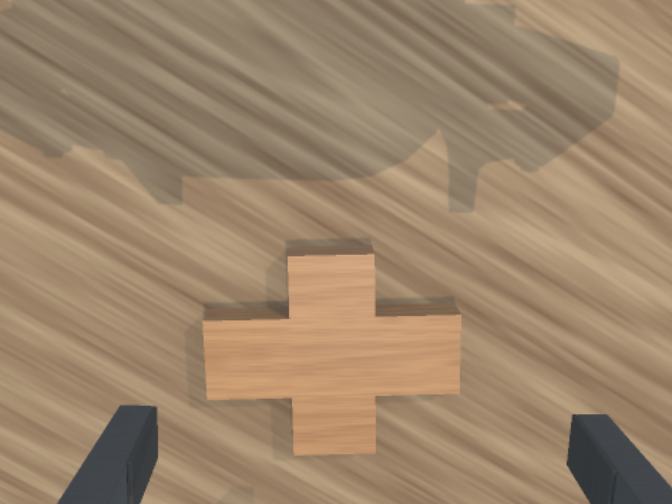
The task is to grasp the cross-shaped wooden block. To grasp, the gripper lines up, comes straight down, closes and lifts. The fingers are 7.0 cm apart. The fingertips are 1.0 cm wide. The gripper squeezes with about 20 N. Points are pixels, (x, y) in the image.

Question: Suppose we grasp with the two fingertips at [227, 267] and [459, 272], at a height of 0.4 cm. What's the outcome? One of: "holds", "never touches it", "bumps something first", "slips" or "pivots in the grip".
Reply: holds
